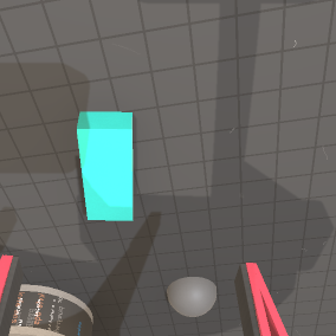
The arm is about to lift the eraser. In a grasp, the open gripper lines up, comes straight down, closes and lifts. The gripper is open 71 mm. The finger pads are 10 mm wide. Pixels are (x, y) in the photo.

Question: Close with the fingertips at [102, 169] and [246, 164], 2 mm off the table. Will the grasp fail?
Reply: Yes.
